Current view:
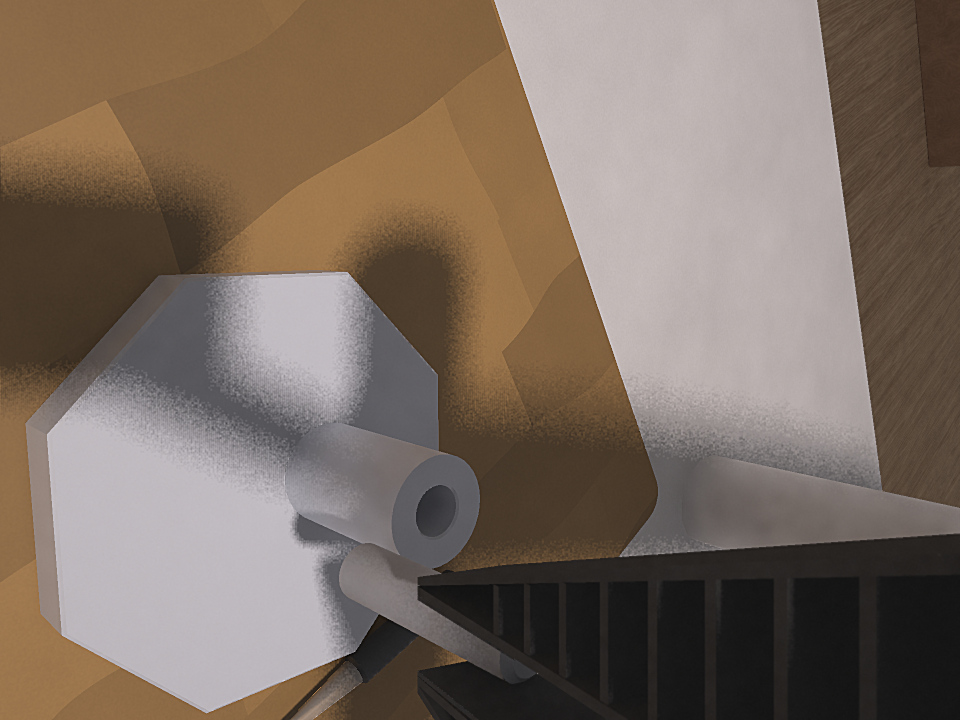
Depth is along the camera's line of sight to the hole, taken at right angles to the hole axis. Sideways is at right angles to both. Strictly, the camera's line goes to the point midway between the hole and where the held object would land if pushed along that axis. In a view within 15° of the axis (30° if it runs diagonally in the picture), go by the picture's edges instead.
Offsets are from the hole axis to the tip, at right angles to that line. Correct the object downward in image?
No
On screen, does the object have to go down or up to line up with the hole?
Up
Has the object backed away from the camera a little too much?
No
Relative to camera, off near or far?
Near
